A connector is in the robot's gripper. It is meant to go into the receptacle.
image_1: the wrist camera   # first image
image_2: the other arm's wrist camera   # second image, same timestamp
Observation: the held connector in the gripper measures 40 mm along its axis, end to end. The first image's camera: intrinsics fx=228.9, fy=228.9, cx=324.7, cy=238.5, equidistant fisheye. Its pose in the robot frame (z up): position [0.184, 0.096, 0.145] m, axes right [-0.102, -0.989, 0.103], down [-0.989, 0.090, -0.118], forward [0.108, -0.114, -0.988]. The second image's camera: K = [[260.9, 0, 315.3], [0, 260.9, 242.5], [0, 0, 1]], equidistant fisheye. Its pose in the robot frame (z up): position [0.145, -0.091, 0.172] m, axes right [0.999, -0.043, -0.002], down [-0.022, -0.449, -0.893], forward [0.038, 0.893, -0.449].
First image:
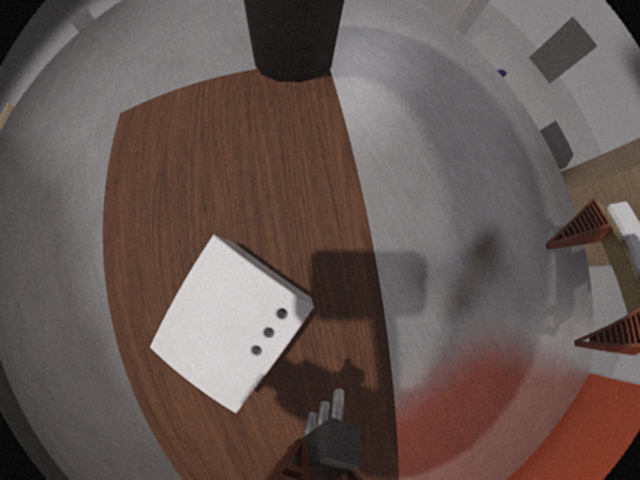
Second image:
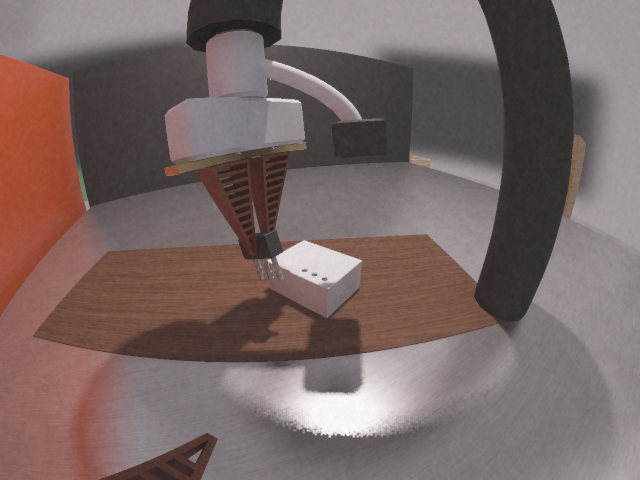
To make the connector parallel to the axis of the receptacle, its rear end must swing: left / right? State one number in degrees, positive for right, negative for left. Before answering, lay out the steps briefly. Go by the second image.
Leading end at [271, 278]
30 mm back along its center line: [259, 246]
If it were straight, that would be at [268, 247]
The difference has a component of 9.2 px left
At about 1.22 px/mm, that's 9.2 / 1.22 = 7.5 mm
Its rear end leans asin(7.5 / 30) = 14° that way, so its leading end points right
Answer: 14
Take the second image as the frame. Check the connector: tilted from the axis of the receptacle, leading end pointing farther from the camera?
no
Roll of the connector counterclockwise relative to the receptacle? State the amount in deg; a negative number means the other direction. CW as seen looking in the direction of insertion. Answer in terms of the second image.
3
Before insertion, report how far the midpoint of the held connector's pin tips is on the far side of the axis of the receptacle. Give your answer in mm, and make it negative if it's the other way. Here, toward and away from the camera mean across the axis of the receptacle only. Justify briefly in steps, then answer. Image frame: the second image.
The second image: leading end at [271, 278], receptacle at [314, 274]
The first image: leading end at [325, 404], receptacle at [268, 333]
Let g be the gap along the axis, d the offset away from the second image's camera, and s the offset to the right in the second image
s ≈ -38.7 mm
In the second image it looks -4.0 mm out along the axis: 0.83 g + 0.55 d + 0.05 s = -4.0
In the first image it looks 39.1 mm across the axis (right is positive): -0.82 d - 0.58 s = 39.1
Solving: g = 11.0 mm, d = -20.3 mm
Answer: -20.3
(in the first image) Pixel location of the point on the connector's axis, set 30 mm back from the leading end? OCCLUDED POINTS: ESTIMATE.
[317, 455]
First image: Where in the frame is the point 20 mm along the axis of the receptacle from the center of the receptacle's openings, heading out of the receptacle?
[262, 346]
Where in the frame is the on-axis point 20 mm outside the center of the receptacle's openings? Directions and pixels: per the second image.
[314, 255]
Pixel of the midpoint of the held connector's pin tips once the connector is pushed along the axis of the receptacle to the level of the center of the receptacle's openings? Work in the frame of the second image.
[272, 289]
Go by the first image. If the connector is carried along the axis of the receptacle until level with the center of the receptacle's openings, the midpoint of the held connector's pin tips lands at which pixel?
[322, 393]
